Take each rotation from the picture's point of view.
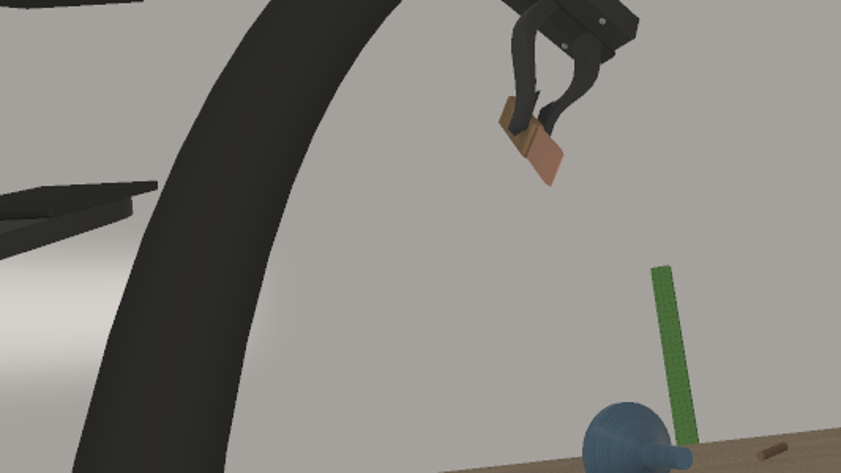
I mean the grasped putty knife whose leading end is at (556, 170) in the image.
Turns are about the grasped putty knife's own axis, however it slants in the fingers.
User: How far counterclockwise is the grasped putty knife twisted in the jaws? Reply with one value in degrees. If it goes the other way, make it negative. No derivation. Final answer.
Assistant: 18
